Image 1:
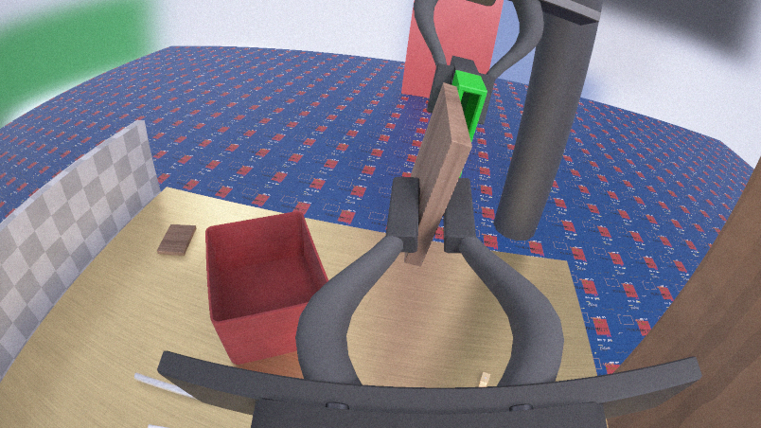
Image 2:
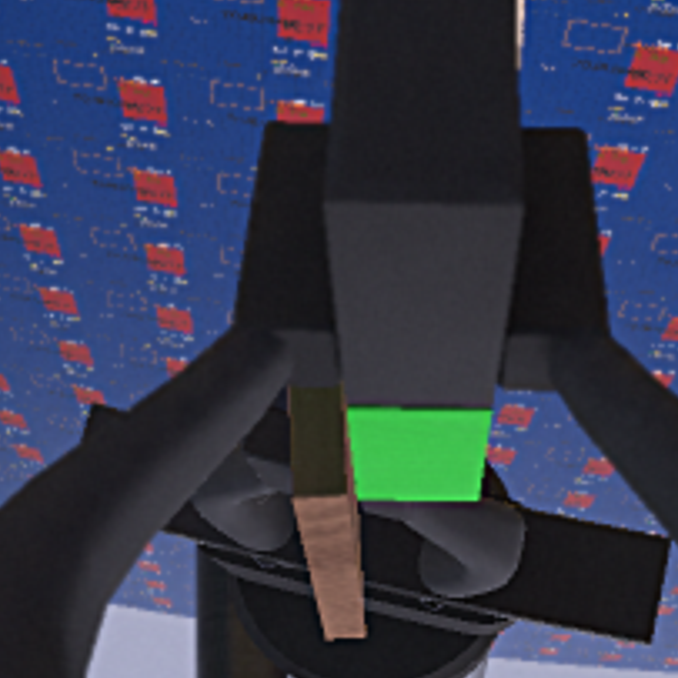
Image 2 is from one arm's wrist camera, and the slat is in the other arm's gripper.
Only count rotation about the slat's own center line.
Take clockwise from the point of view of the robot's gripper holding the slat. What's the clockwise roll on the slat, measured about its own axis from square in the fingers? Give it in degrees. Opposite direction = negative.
+17.7
